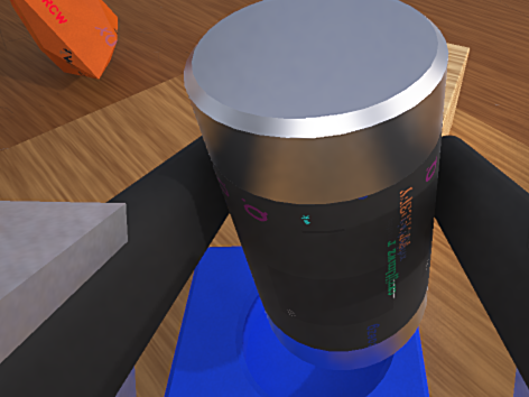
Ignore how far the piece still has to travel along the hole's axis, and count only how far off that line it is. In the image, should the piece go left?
Yes

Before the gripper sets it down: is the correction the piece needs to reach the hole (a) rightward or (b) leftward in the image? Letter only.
b

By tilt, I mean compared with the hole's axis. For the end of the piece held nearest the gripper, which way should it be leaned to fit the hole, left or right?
right
